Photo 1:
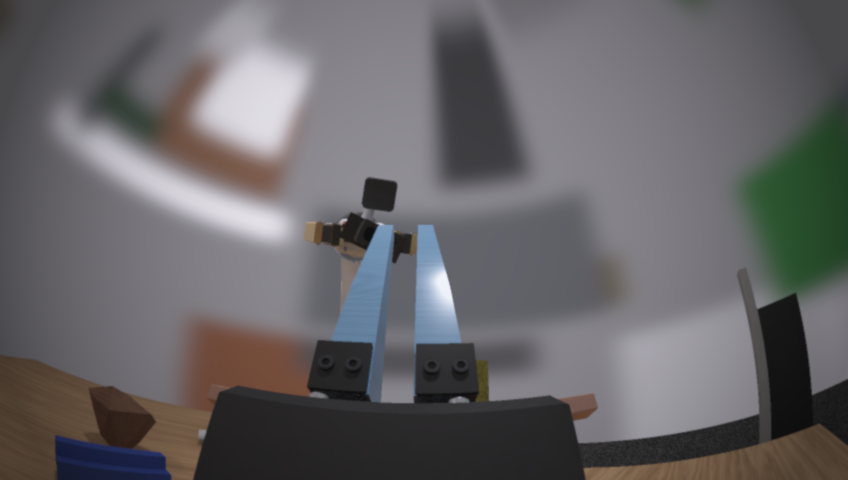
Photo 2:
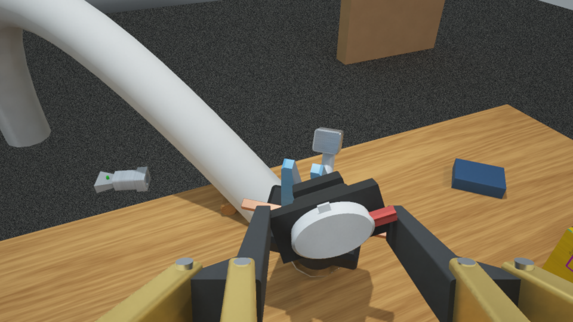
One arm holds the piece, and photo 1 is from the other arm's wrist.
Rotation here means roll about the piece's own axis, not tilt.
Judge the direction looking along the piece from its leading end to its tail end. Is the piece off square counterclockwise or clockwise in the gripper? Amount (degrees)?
clockwise, 18°

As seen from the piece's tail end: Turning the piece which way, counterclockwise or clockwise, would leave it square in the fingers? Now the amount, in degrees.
clockwise, 18°

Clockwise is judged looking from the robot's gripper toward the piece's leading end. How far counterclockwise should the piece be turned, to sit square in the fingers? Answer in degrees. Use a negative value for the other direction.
-18

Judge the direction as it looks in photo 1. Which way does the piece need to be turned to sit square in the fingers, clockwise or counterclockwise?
counterclockwise
